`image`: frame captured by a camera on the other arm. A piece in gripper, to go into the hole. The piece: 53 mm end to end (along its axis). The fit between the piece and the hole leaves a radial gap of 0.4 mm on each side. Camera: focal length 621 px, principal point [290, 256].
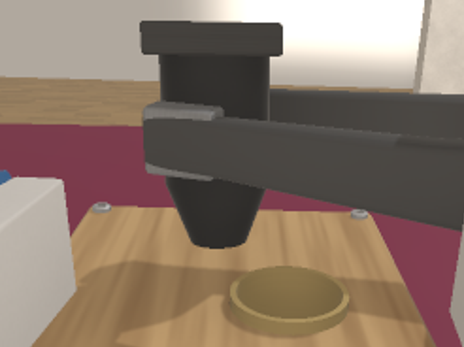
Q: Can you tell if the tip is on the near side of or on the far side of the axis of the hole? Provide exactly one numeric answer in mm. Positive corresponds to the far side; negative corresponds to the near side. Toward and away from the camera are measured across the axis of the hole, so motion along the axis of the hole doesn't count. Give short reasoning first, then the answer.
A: Tip at [218, 240], hole at [289, 291]
Gap along the axis ≈ 8.3 mm
Pushed straight in, it lands at [218, 268]
Its miss has a component of 21.4 px to the far side
Scale that way ≈ 1.74 px/mm
Offset = 21.4 / 1.74 = 12.3 mm
Answer: 12.3
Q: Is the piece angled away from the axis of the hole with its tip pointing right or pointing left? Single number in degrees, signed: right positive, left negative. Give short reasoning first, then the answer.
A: Tip at [218, 240]
50 mm back along its center line: [214, 38]
If it were straight, that would be at [219, 39]
The difference has a component of 6.6 px left
At about 4.32 px/mm, that's 6.6 / 4.32 = 1.5 mm
Its upper end leans asin(1.5 / 50) = 2° that way, so its tip points right
Answer: 2
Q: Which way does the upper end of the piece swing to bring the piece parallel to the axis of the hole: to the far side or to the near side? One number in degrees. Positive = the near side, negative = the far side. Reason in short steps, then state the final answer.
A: If it were straight, the piece would be seen about 67° from end-on
It's seen about 73° from end-on
Its upper end leans 73 - 67 = 6° to the far side, so its tip points to the near side
Answer: 6
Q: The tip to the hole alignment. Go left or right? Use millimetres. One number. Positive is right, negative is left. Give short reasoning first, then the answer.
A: Tip at [218, 240], hole at [289, 291]
Gap along the axis ≈ 8.3 mm
Pushed straight in, it lands at [218, 268]
Its miss has a component of 71.4 px left
Scale that way ≈ 3.85 px/mm
Offset = 71.4 / 3.85 = 18.5 mm
Answer: 18.5
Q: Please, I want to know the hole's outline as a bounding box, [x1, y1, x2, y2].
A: [236, 268, 343, 318]
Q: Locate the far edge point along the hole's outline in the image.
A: [287, 268]
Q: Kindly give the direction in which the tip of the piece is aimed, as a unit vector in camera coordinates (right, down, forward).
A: [-0.01, 0.95, 0.32]
